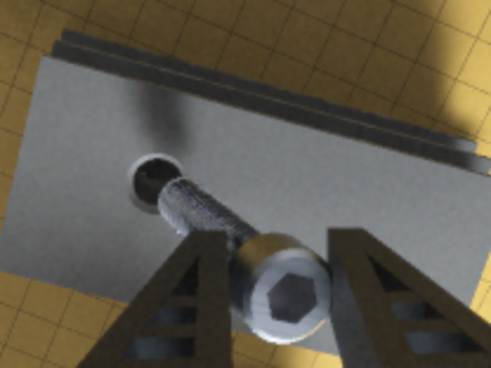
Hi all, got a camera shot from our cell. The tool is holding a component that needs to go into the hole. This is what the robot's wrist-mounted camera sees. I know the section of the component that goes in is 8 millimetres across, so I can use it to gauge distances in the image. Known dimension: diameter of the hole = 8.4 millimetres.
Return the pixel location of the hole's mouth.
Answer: (157, 184)

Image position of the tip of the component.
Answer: (180, 200)

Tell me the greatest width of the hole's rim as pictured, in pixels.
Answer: 51

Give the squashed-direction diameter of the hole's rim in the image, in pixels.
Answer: 49

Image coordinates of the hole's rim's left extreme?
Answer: (132, 181)

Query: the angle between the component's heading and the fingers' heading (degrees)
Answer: 19

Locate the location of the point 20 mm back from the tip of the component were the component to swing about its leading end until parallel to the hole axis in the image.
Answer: (177, 242)

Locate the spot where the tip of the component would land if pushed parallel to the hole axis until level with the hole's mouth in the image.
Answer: (181, 191)

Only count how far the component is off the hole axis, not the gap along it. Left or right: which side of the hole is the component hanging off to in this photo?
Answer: right

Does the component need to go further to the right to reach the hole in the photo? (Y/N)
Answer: N

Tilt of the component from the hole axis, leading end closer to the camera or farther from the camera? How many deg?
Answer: 3° farther

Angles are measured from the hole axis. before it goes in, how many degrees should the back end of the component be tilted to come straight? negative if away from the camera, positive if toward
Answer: -3°

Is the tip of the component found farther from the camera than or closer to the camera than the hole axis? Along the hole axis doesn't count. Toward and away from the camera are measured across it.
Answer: farther

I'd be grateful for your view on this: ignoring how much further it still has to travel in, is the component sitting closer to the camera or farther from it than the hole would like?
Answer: farther

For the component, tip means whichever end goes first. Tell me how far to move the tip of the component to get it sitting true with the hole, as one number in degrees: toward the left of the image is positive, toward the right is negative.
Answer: -18°
